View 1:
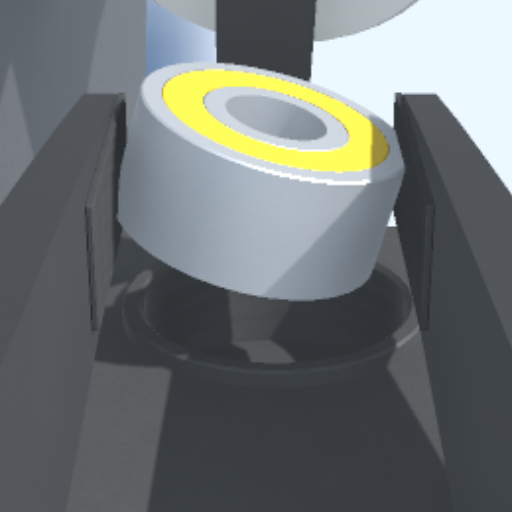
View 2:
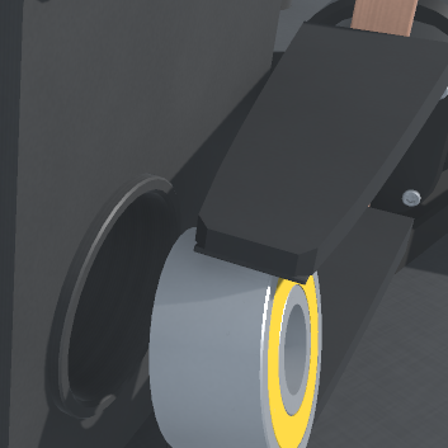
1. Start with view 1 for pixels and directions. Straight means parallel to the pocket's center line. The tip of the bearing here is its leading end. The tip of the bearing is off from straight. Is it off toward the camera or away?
away
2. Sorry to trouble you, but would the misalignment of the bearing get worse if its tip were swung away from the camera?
Yes
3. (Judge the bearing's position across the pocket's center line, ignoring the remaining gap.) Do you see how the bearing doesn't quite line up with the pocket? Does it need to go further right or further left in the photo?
It needs to go further right.
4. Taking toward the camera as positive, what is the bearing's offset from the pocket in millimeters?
2.8 mm
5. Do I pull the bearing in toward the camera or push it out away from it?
Push it out away from the camera, 2.8 mm.
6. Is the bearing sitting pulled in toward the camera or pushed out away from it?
Pulled in toward the camera, 2.8 mm.
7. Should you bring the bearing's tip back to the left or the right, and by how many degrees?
The right, 15°
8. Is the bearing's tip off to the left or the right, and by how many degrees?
The left, 15°
